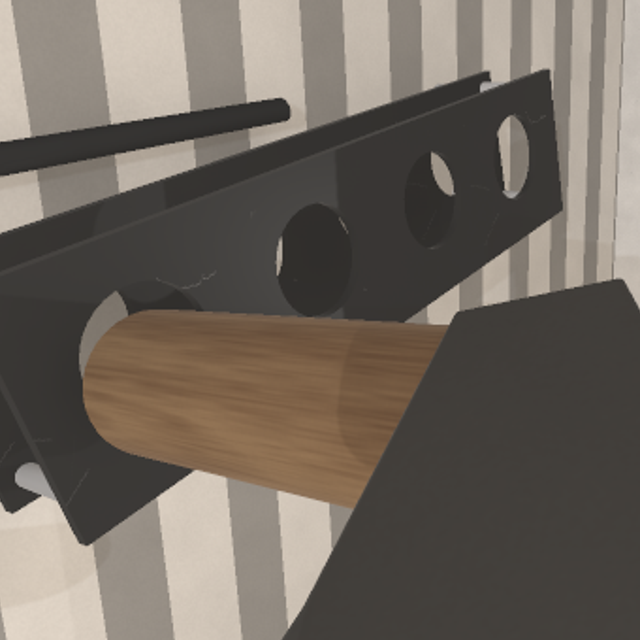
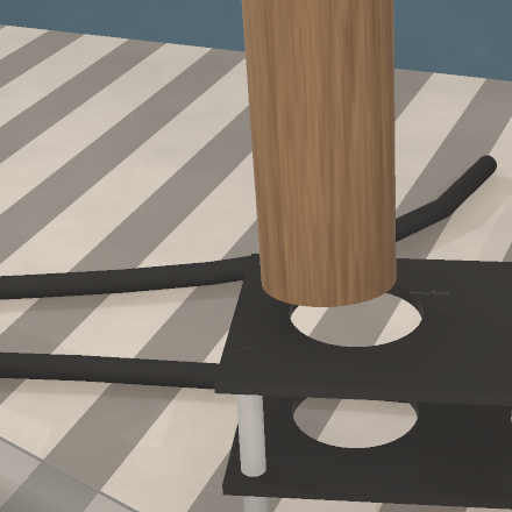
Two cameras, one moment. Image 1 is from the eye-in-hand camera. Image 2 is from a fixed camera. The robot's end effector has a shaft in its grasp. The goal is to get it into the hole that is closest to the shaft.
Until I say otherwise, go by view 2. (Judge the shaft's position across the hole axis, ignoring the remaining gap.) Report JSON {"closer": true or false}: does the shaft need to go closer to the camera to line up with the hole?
{"closer": false}

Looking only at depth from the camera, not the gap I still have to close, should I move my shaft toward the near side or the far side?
Toward the far side.

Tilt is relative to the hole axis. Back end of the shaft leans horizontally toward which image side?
Left

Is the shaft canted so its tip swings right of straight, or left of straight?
Right

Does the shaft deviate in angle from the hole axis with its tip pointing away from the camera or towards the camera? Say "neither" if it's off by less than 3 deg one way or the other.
Towards

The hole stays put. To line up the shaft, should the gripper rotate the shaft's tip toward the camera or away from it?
Rotate the tip 6° away from the camera.

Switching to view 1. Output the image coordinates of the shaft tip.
(159, 382)

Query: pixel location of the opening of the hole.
(151, 351)

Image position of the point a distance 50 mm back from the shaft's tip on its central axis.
(356, 412)

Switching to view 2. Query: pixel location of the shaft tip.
(328, 279)

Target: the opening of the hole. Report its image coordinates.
(356, 311)

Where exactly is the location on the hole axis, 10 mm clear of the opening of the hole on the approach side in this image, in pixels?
(356, 266)

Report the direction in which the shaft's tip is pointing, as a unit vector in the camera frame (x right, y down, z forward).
[0.04, 0.86, 0.51]

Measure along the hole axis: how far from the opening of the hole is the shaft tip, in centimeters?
0.8 cm

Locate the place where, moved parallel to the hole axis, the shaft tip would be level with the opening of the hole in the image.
(329, 315)

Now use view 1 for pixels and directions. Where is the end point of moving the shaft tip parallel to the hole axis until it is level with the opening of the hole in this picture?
(130, 375)

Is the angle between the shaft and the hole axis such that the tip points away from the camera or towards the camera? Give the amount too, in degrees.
Away, 6 deg

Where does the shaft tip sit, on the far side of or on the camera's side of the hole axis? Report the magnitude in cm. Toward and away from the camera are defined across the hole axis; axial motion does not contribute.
Camera's side, 0.3 cm

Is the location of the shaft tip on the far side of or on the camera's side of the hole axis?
Camera's side
